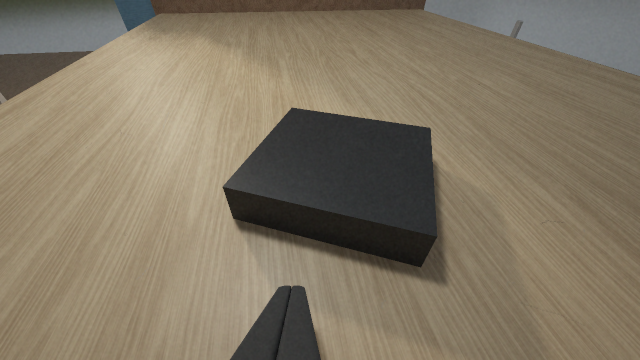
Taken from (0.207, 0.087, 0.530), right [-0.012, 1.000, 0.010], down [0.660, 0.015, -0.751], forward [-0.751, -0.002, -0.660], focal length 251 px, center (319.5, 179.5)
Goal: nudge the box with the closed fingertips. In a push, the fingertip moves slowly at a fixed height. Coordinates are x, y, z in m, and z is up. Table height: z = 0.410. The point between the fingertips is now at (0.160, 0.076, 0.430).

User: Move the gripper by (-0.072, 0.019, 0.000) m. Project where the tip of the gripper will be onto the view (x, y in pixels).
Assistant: (334, 175)

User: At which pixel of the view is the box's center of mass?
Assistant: (341, 168)

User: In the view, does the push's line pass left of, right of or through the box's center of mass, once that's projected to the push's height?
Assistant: Through it

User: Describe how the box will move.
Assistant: It slides along with almost no turn.
